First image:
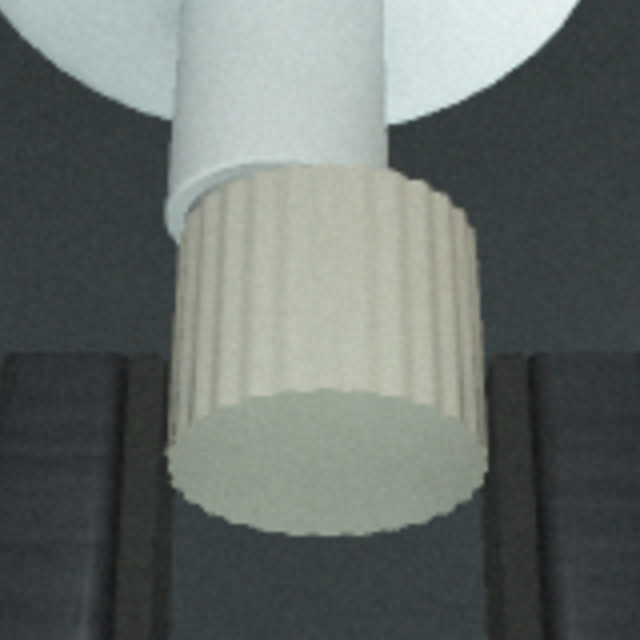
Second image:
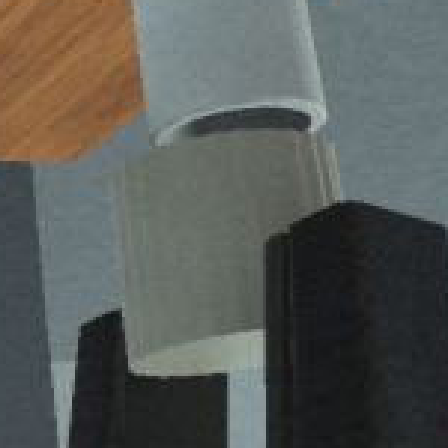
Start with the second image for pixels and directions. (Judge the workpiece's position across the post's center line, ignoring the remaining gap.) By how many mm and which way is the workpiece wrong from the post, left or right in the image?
2.1 mm left
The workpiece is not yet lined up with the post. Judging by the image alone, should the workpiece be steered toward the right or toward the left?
Toward the right
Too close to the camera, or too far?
Too far.
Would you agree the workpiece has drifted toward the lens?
No
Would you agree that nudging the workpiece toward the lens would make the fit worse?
No
